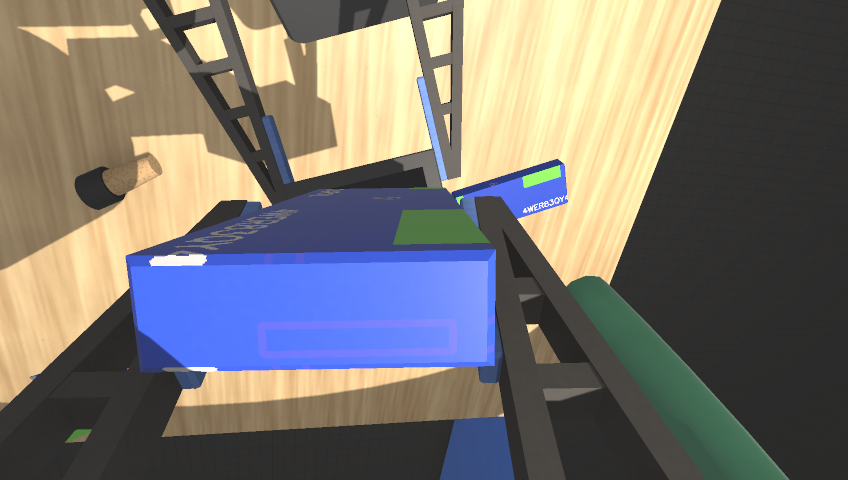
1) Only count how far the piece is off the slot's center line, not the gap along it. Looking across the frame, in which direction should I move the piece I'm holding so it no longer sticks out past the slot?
To the left.
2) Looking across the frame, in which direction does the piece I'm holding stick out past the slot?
To the right.
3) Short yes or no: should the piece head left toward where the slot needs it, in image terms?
Yes
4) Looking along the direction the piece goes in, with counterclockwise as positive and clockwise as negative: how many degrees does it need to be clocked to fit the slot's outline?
13°
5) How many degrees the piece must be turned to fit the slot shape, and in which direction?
13° counterclockwise
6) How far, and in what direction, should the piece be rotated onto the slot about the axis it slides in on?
13 degrees counterclockwise
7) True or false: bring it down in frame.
True
